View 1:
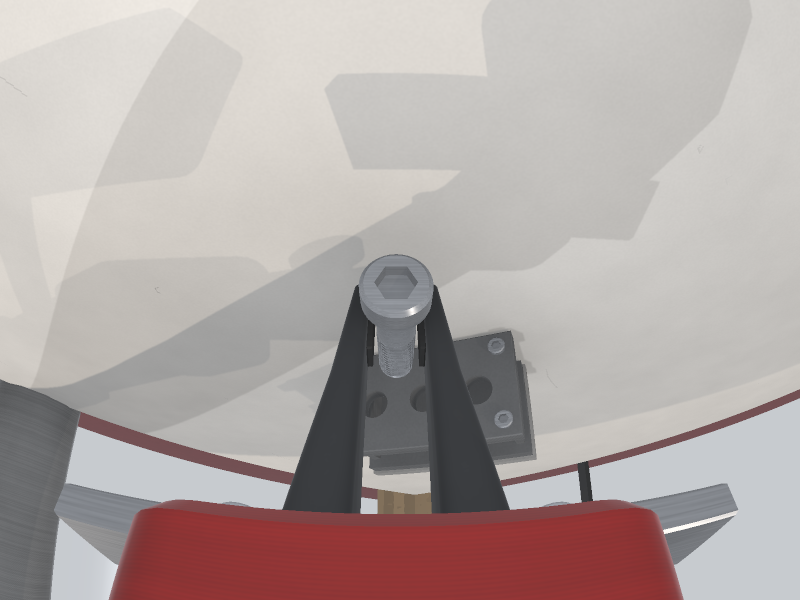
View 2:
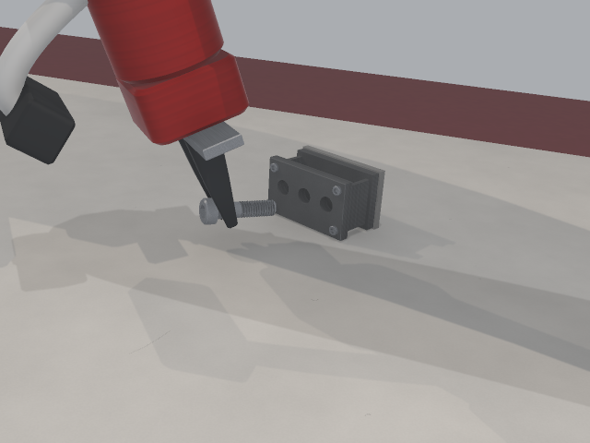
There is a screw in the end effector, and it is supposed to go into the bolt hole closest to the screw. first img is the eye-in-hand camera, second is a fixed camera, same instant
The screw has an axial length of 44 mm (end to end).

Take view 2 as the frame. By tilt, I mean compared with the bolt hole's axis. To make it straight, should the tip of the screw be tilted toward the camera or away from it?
The tip should be tilted 17.3° away from the camera.
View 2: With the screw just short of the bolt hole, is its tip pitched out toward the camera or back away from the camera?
Out toward the camera
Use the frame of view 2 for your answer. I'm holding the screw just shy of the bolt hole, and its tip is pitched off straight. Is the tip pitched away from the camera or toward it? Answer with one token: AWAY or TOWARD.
TOWARD
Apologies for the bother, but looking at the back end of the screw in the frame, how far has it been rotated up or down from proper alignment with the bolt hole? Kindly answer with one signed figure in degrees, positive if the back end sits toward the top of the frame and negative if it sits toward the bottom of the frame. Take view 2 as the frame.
+13.7°
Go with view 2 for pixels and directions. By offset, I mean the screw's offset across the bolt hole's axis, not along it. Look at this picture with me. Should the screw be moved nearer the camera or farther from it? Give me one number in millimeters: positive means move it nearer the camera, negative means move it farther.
+1.1 mm
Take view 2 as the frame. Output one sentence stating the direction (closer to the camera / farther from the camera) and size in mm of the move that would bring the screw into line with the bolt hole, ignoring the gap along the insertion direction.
Move it 1.1 mm closer to the camera.
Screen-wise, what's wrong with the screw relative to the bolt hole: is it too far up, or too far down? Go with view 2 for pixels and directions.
It's too far down on the screen.
